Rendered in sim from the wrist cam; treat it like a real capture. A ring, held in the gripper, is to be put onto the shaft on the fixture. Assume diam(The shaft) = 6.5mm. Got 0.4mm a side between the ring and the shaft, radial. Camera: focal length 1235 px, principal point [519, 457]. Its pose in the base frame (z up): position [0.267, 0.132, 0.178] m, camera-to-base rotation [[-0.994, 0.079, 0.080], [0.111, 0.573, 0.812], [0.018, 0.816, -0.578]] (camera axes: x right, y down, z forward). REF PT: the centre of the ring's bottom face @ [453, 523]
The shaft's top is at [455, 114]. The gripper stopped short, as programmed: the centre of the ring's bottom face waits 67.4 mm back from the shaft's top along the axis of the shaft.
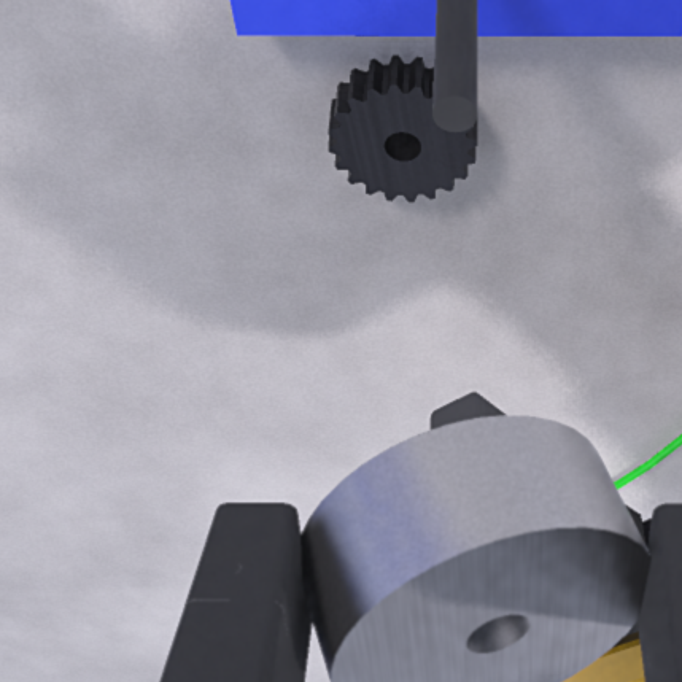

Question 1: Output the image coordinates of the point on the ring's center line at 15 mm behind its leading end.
[497, 631]

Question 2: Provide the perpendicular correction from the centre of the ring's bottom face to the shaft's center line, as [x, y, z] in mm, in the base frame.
[0.1, -3.6, 0.0]

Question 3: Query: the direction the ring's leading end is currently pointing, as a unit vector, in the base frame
[0.33, -0.01, -0.94]

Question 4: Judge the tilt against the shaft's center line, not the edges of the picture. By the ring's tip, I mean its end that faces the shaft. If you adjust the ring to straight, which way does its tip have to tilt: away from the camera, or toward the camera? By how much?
Toward the camera, 3 degrees

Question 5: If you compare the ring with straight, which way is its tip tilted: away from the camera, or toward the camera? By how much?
Away from the camera, 3 degrees

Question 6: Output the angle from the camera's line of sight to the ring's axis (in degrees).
57°

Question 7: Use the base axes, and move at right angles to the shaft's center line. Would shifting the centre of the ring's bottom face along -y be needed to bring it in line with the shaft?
yes

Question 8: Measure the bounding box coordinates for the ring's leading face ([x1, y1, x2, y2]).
[295, 413, 601, 616]

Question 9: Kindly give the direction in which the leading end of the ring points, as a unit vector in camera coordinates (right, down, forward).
[-0.34, -0.75, 0.56]

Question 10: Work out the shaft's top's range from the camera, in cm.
18.5 cm

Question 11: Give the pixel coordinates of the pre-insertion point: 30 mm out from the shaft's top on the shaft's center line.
[452, 265]

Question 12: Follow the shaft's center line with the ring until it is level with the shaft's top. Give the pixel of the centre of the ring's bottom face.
[459, 134]

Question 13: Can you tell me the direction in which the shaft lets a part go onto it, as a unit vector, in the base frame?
[0.00, 0.00, -1.00]

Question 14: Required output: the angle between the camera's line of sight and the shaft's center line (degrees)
39°

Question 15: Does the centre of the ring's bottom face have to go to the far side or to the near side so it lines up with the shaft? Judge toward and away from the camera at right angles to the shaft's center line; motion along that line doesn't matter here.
near side

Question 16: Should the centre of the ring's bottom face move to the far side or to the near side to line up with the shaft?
near side

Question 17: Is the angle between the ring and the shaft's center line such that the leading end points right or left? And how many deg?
left, 19°

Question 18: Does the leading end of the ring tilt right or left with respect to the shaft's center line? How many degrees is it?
left, 19°

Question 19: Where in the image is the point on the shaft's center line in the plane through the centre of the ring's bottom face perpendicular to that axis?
[447, 506]
